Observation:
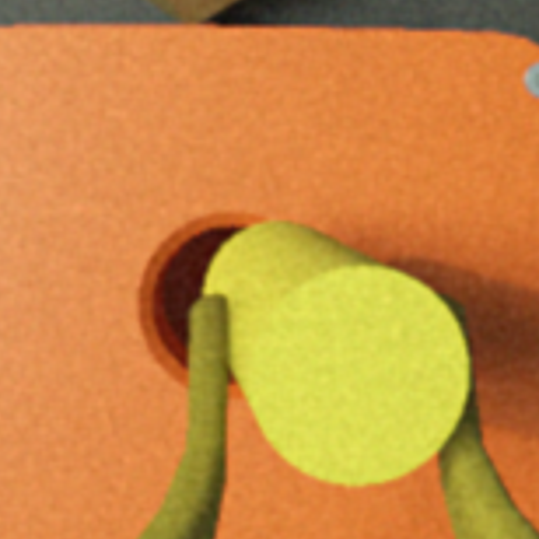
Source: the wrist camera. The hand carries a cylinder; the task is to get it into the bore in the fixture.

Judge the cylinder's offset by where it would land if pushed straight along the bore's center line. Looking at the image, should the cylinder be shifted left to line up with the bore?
Yes

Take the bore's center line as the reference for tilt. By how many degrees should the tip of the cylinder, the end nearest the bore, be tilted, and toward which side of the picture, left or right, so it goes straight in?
5° to the right

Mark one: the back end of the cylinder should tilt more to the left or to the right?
left

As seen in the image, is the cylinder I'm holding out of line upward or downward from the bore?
upward

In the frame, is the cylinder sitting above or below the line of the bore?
Above

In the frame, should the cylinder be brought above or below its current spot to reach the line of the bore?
Below

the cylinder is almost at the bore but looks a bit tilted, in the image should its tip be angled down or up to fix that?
its tip should be angled down.

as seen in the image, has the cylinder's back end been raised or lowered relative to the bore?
it's been lowered.
